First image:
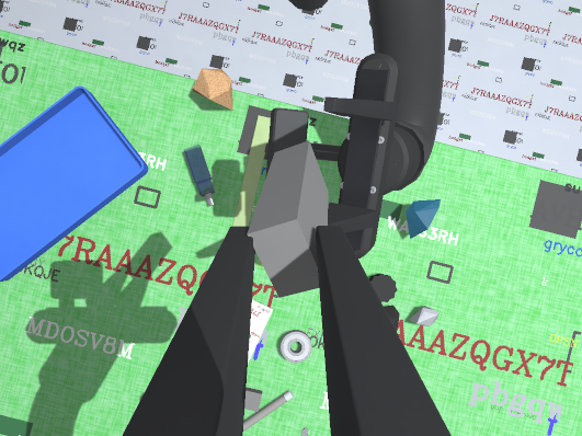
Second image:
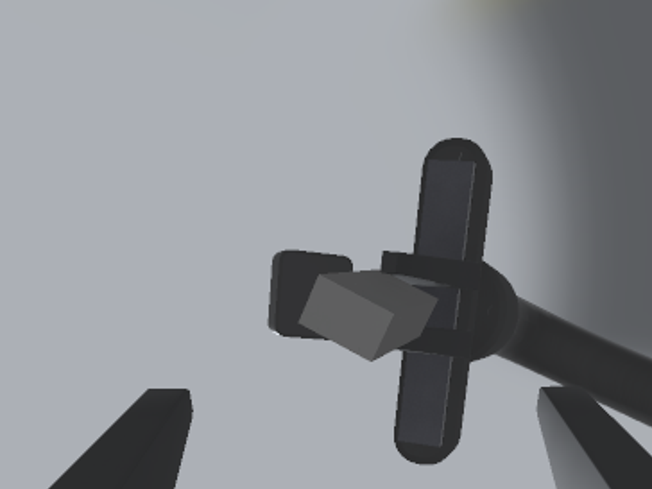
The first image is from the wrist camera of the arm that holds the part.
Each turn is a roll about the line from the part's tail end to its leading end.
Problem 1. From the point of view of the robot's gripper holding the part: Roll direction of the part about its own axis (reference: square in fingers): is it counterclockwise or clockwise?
Counterclockwise
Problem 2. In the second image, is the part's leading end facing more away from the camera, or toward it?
Toward
